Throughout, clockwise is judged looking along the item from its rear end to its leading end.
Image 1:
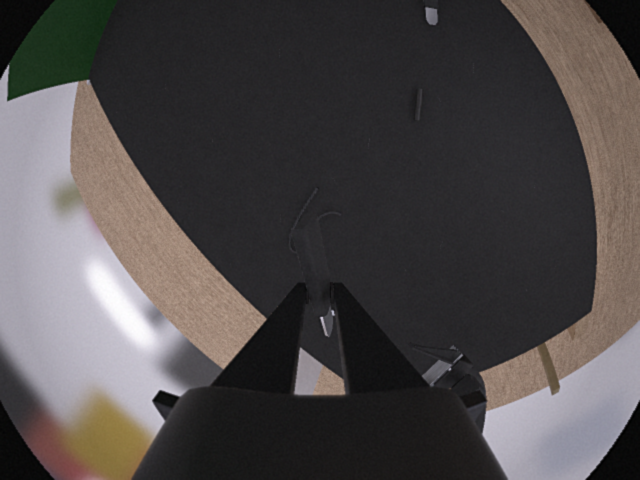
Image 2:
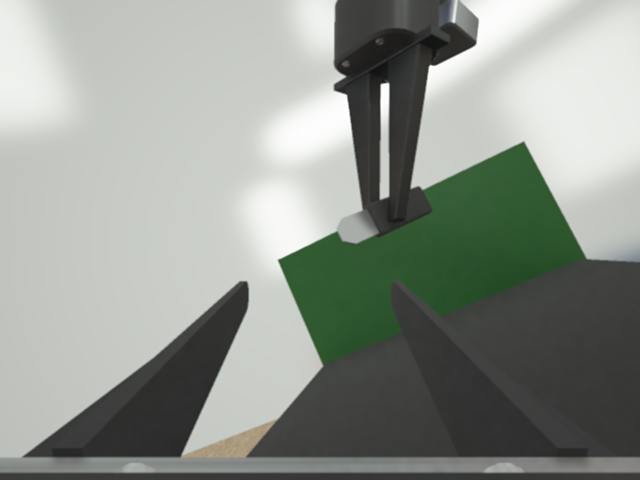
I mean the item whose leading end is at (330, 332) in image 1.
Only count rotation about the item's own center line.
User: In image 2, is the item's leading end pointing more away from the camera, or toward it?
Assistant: Toward

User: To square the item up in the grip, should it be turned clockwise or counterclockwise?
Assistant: Counterclockwise

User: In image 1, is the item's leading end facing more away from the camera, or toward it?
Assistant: Away
